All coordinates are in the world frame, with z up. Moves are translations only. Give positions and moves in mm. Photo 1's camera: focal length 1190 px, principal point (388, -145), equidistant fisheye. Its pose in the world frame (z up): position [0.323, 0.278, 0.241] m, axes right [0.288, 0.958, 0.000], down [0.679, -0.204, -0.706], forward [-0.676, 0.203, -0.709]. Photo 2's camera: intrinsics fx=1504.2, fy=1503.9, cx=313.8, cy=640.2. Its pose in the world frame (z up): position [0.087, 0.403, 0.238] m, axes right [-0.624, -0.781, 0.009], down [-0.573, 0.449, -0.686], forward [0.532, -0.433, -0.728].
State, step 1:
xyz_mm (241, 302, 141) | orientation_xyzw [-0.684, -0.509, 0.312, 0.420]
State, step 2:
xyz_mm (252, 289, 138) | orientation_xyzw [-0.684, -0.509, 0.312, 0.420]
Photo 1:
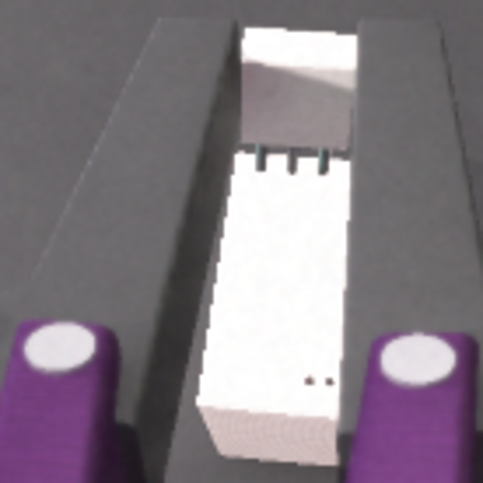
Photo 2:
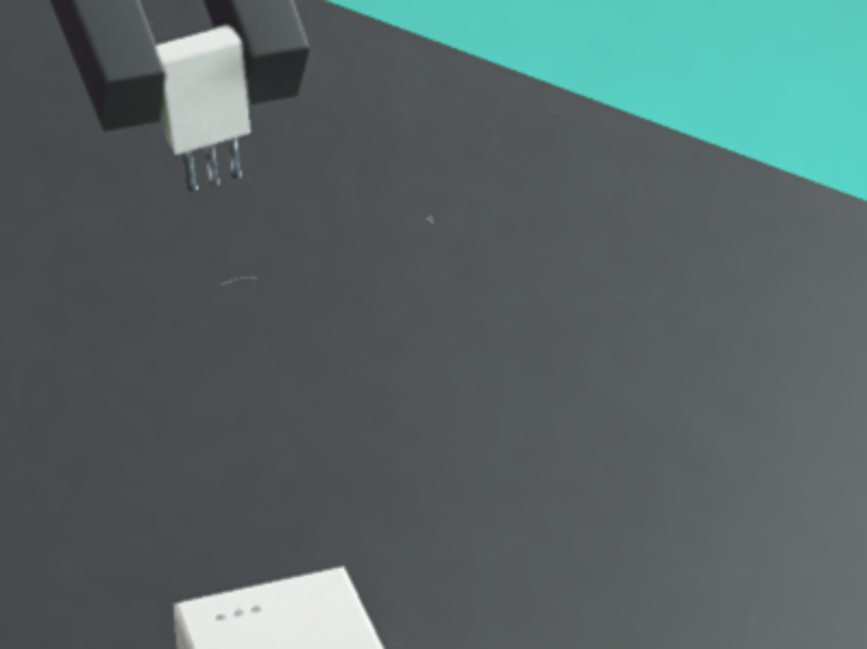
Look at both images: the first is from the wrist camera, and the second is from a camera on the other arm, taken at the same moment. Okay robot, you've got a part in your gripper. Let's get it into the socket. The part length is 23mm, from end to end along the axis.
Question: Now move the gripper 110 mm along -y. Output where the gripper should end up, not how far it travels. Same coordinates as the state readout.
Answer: (252, 179, 138)

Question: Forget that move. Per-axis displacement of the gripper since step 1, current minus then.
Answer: (11, -13, -3)

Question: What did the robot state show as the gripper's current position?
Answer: (252, 289, 138)
